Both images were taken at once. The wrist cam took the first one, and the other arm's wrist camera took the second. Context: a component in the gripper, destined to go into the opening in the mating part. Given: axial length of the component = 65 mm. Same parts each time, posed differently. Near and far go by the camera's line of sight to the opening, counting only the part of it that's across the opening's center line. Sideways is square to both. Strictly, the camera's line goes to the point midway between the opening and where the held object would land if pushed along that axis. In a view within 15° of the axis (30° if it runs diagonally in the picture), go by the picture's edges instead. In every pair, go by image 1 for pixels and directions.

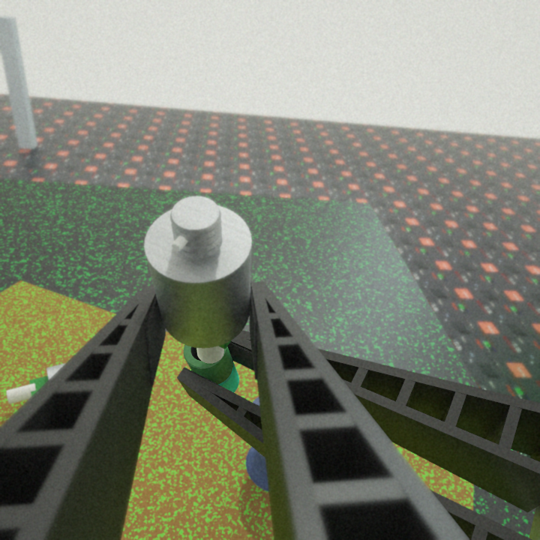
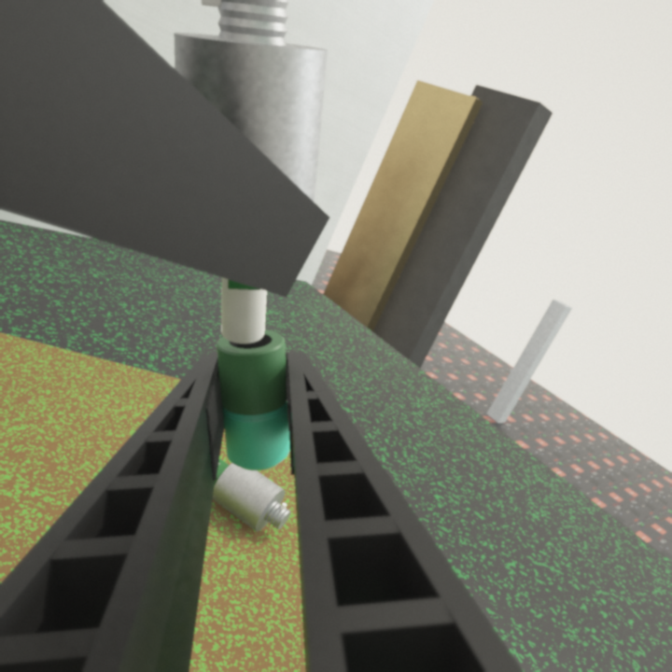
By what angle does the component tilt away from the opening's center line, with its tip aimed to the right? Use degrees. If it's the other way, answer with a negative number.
-9
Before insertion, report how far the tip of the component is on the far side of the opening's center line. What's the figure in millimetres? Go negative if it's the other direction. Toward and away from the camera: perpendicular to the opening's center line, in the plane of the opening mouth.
-4
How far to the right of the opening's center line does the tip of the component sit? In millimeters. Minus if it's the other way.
1
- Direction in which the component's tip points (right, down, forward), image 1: [-0.04, 0.61, 0.79]

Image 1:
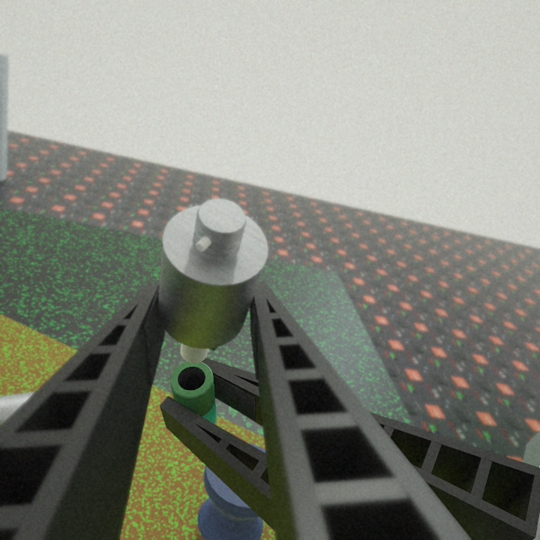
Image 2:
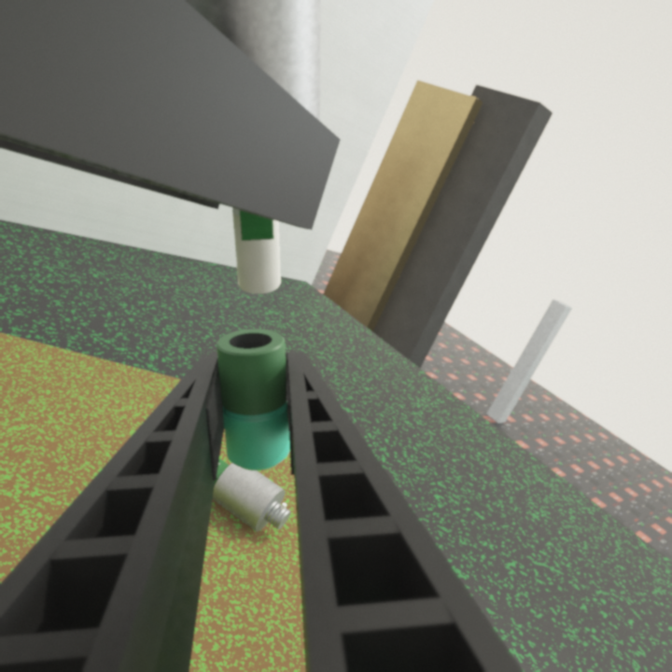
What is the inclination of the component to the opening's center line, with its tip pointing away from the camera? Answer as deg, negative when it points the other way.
8
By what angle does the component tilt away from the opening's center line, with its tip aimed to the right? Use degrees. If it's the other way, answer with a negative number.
-9
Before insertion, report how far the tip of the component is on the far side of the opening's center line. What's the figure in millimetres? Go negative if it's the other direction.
2
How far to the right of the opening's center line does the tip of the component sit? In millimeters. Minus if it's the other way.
2
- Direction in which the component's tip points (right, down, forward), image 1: [-0.22, 0.60, 0.77]

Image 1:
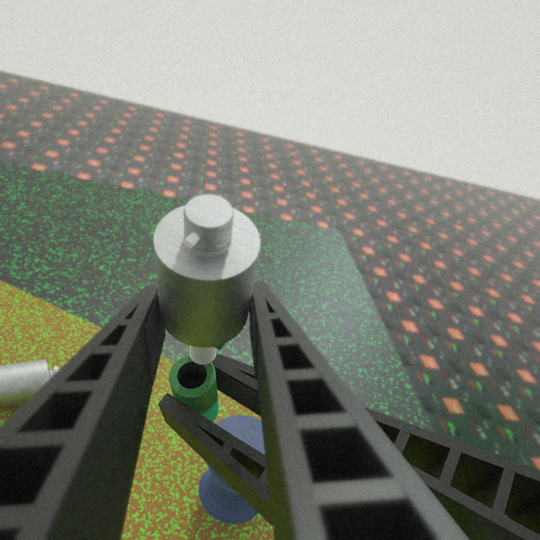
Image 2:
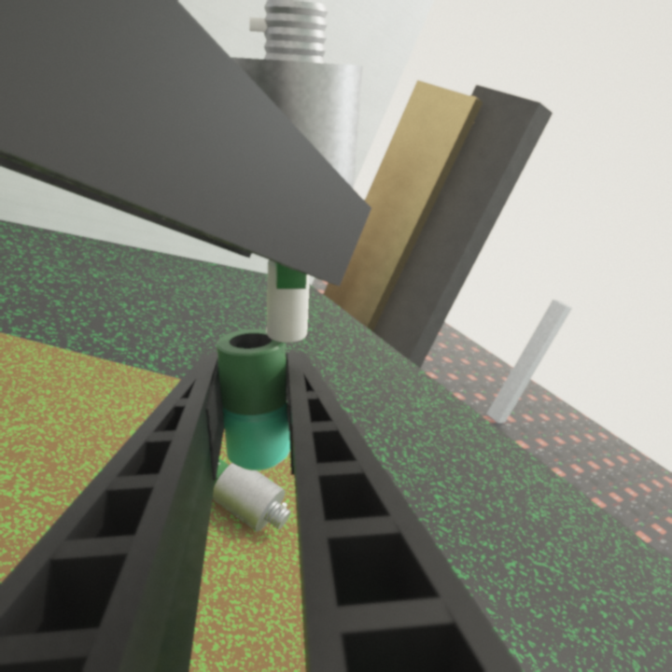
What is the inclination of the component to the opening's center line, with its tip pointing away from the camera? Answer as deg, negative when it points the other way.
0
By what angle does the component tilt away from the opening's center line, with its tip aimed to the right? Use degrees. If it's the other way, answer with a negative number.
-5
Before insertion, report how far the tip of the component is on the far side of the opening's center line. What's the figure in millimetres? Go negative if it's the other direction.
7
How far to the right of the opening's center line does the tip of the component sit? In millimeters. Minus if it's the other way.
5
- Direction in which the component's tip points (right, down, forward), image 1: [-0.13, 0.63, 0.77]

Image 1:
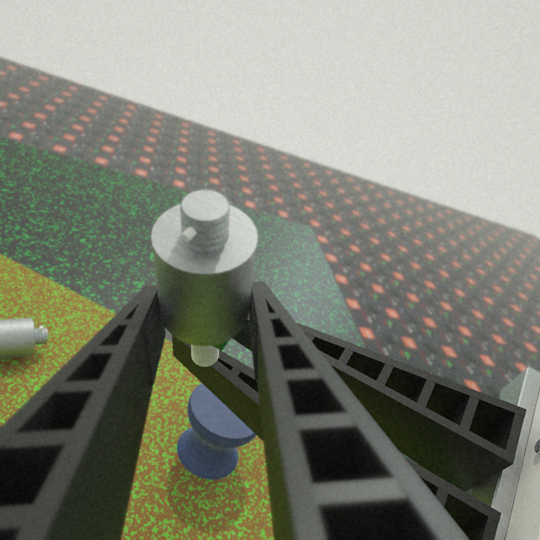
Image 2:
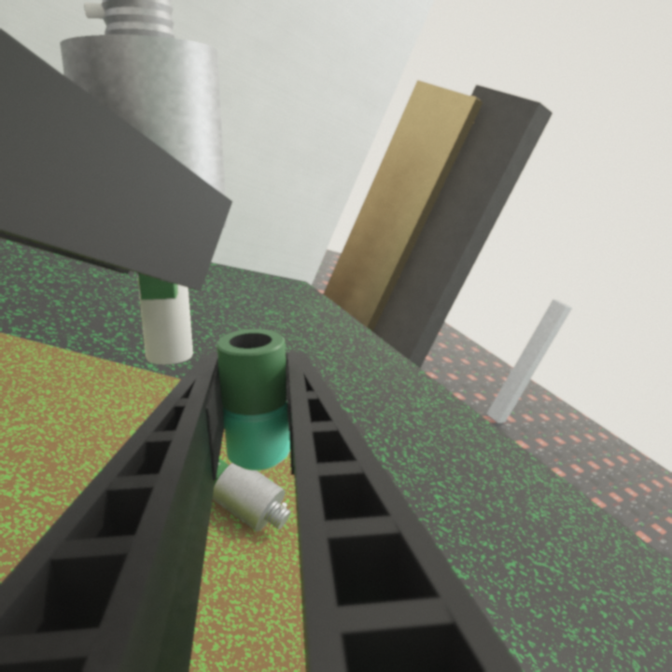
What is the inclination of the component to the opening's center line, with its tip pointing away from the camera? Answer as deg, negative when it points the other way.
-3
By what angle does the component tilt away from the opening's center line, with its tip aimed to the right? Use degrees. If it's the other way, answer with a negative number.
3
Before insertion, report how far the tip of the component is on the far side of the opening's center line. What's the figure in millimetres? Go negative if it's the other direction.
-19
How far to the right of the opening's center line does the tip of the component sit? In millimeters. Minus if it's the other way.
2
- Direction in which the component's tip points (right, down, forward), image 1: [-0.10, 0.66, 0.74]

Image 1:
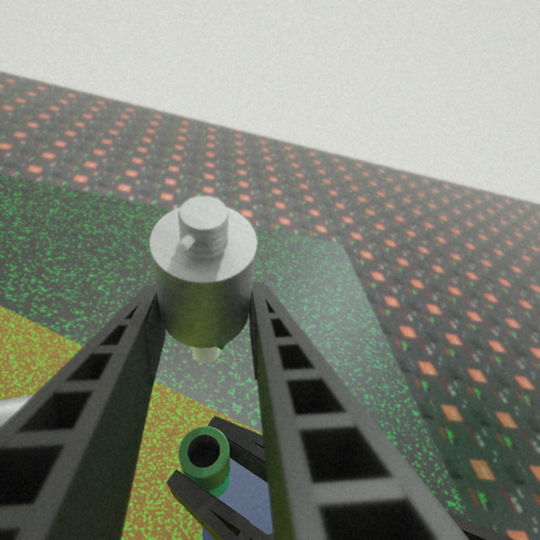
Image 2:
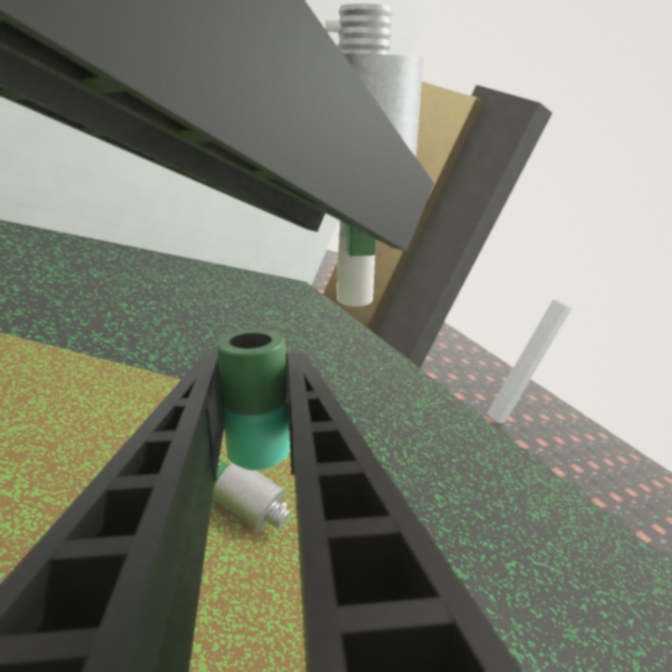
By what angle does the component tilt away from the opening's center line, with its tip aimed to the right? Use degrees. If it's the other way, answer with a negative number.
-2
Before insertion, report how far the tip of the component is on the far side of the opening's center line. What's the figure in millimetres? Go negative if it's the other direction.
31
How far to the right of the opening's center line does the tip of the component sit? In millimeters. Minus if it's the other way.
5
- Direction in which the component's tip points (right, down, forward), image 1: [-0.10, 0.62, 0.78]
